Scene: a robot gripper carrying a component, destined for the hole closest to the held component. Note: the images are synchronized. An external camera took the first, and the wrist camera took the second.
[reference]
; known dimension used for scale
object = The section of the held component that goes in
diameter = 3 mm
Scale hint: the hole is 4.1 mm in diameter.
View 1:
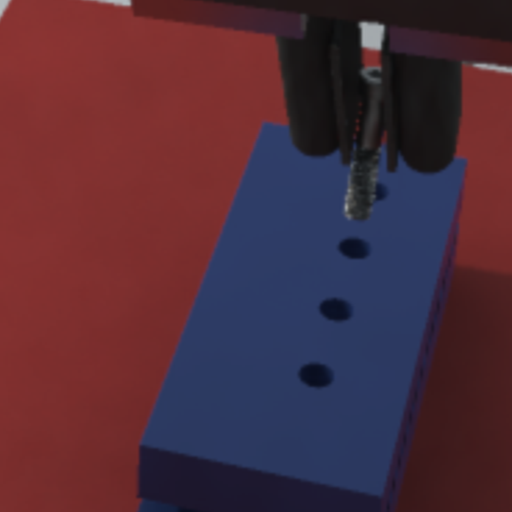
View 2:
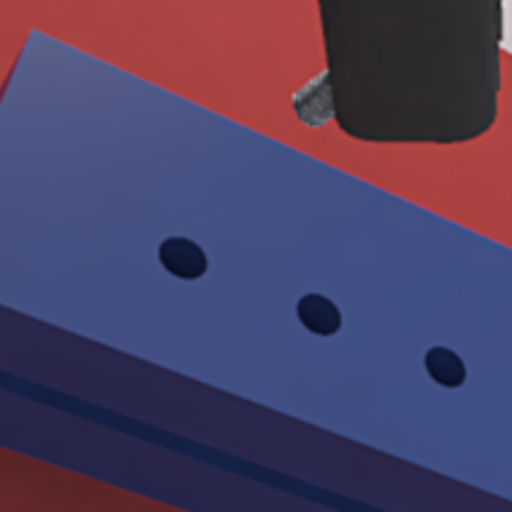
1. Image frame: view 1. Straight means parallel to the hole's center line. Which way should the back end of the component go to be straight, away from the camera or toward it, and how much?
Toward the camera, 11 degrees.

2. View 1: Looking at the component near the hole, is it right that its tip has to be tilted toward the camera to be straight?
No

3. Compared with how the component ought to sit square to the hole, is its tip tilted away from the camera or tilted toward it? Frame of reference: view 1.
Toward it

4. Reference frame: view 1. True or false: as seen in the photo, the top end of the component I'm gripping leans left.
False

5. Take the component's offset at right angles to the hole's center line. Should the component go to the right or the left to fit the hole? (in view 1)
It should go to the left.

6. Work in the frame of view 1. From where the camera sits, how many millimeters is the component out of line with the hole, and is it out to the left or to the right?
2.8 mm, to the right

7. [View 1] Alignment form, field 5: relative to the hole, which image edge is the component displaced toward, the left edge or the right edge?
Right edge
